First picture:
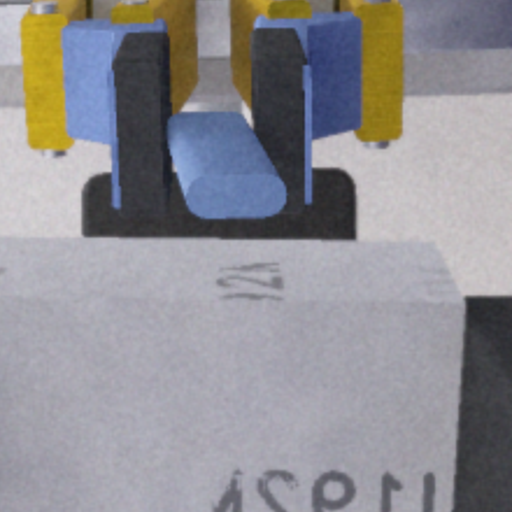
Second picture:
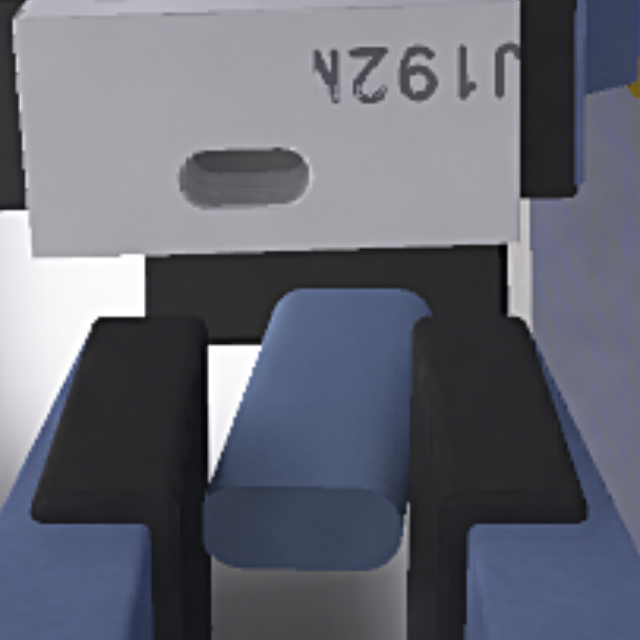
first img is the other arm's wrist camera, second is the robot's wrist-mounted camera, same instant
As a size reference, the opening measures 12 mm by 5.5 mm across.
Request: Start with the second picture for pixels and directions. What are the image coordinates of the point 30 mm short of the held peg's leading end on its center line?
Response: (306, 502)

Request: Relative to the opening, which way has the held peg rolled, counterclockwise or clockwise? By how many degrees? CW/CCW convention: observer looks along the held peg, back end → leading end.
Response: 0 degrees

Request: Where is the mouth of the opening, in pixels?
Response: (245, 178)

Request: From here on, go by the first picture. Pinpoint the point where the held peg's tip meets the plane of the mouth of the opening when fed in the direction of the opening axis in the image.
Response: (242, 313)

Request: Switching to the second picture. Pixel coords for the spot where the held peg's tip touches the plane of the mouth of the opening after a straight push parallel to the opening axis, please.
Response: (343, 179)

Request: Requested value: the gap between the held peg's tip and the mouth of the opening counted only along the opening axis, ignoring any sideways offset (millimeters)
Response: 40.1 mm

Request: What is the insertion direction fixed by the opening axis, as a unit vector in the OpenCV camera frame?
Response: [0.00, -0.29, 0.96]

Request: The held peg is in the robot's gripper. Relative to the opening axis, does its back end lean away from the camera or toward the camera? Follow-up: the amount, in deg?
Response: Away, 1 degree

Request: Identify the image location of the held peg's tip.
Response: (352, 322)

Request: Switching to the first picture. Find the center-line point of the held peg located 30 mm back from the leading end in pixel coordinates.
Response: (209, 135)

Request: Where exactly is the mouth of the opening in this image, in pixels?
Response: (139, 316)

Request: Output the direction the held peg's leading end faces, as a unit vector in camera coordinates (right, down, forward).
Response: [0.07, 0.30, -0.95]

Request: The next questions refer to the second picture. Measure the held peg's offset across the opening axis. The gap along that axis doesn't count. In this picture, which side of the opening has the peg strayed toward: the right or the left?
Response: It has strayed toward the right.

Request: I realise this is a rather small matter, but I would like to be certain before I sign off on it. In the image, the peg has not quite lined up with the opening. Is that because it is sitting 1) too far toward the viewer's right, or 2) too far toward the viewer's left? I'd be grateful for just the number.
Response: 1

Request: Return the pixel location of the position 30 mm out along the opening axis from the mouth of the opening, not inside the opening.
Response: (233, 278)

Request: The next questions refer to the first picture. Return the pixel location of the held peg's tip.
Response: (236, 196)

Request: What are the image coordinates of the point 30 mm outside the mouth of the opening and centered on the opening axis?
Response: (154, 222)

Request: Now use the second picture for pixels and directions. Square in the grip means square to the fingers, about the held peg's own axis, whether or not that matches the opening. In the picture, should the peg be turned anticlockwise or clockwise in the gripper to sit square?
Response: clockwise

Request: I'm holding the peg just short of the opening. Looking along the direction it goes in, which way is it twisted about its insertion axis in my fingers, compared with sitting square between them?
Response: Counterclockwise

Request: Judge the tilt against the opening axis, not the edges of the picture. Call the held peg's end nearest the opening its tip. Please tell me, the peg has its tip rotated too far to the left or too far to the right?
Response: Too far to the right.

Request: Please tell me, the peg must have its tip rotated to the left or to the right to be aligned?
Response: To the left.

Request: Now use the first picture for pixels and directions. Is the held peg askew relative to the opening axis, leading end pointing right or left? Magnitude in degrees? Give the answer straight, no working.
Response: Right, 6 degrees

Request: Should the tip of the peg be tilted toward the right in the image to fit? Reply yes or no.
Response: no

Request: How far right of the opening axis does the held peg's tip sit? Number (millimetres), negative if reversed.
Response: 9.2

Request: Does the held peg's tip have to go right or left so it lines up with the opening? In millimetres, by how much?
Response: Left, 9.2 mm
